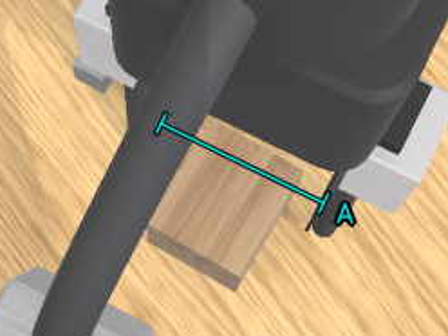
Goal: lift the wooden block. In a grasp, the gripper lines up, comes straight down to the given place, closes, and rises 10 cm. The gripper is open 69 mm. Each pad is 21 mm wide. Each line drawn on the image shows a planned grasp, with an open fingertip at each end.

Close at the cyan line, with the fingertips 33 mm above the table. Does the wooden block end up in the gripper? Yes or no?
No
